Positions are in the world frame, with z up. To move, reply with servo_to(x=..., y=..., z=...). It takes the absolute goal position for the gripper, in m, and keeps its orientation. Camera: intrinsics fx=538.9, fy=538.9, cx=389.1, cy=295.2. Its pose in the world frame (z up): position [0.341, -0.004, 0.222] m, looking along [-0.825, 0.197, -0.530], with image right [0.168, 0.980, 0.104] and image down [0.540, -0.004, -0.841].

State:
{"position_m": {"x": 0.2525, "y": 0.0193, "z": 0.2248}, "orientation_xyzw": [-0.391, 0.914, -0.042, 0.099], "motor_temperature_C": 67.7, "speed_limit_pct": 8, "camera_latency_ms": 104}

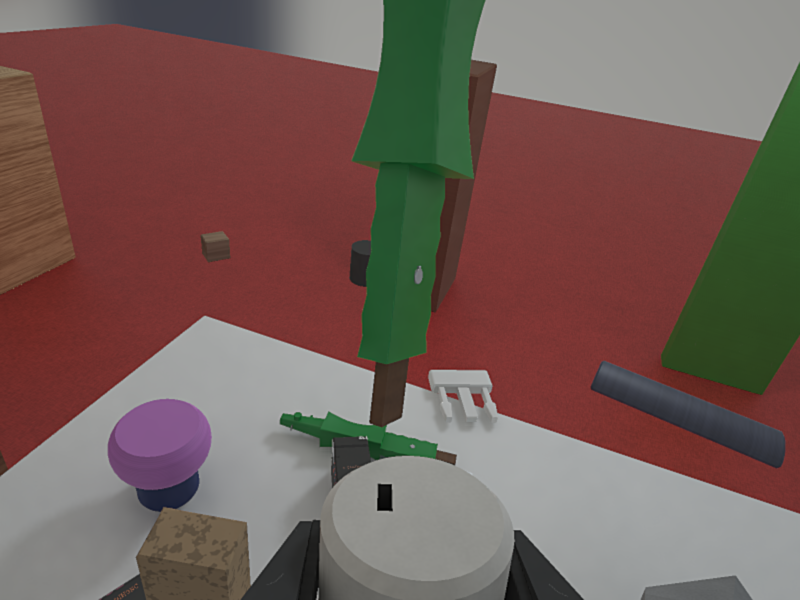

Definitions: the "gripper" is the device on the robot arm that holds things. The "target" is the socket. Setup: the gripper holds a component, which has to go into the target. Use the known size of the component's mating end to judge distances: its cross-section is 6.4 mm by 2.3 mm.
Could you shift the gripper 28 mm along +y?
servo_to(x=0.2525, y=0.0473, z=0.2248)
